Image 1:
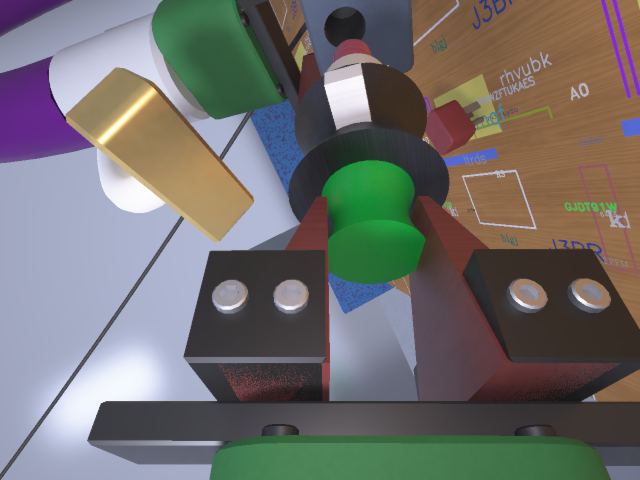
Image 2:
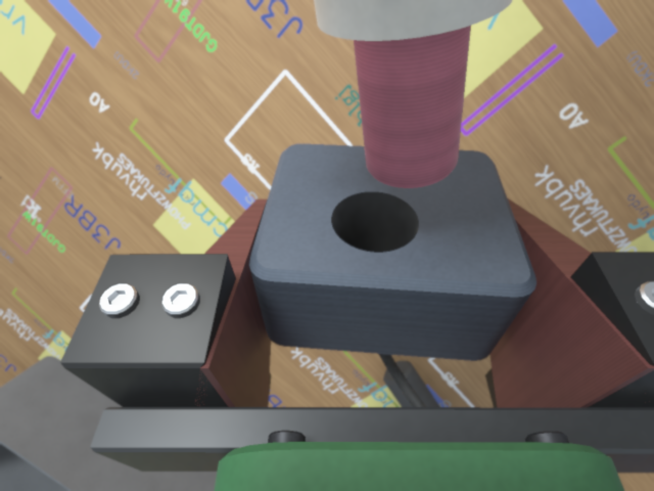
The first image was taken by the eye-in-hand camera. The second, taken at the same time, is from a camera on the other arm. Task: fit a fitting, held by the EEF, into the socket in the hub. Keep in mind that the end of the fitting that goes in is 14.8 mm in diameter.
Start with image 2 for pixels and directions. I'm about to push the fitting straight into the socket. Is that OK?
No. Tilt the fitting's back end 9° right, pivoting on its leading end. Move the fitting 4.7 mm left and 1.9 mm towards the camera. Then push it straight in.
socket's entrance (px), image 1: (345, 28)
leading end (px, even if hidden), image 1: (352, 58)
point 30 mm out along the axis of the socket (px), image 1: (348, 76)
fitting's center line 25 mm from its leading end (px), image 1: (355, 90)
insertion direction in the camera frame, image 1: [-0.01, -0.86, 0.51]
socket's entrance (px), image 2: (374, 219)
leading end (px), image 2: (410, 162)
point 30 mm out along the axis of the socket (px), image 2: (394, 52)
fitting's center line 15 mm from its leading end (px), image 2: (410, 69)
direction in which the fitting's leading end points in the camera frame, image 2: [0.16, 0.69, 0.70]
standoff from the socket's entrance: 12.3 mm
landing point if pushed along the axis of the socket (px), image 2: (400, 216)
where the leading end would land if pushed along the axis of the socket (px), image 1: (350, 39)
